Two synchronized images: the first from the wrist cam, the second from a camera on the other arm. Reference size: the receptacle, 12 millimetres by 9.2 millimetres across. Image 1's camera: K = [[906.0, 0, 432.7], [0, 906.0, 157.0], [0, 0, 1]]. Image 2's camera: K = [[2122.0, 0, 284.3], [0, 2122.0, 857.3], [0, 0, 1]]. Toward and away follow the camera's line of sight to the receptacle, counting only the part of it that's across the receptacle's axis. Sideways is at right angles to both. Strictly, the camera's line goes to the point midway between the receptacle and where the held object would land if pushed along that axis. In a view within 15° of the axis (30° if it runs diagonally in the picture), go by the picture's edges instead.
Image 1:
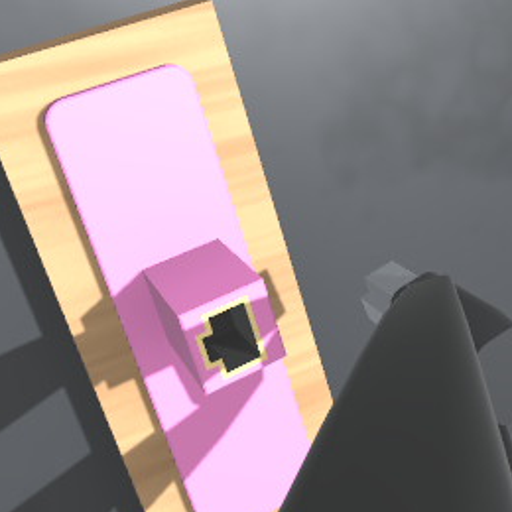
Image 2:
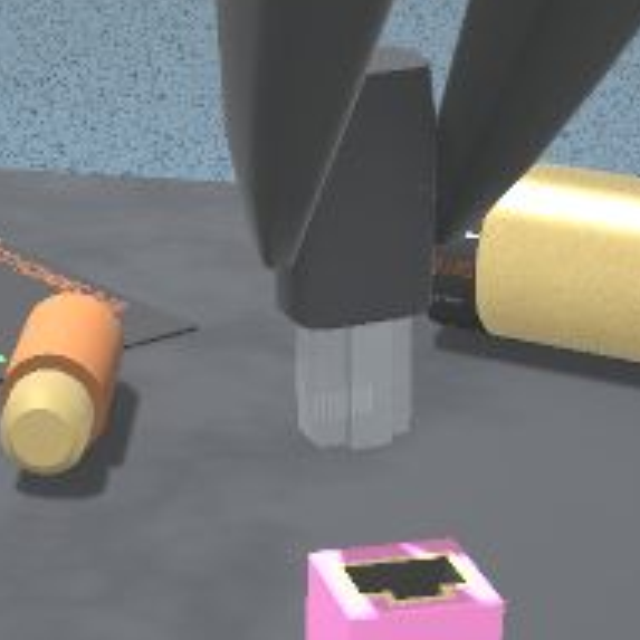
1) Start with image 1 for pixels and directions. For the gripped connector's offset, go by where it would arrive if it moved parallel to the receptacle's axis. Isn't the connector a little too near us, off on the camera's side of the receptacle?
No
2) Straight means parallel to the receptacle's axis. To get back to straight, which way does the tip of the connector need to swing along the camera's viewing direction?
Toward the camera
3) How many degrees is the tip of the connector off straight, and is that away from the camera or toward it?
1.5°, away from the camera
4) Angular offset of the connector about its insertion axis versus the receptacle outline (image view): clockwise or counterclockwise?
counterclockwise
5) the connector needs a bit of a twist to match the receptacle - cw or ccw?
cw
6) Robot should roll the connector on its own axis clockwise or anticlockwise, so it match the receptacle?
clockwise
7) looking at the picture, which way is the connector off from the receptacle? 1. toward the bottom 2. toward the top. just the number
2
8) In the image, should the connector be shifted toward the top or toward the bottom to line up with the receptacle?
Toward the bottom
